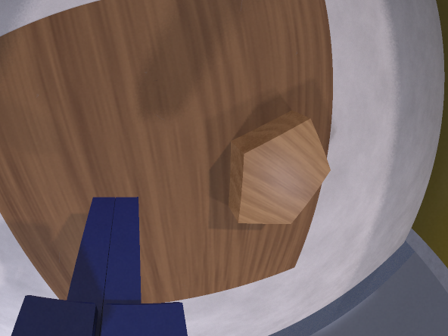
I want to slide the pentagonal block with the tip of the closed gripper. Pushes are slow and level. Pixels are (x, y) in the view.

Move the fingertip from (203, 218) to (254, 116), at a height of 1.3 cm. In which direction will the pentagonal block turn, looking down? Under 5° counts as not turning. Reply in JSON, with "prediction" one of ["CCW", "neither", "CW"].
{"prediction": "CW"}
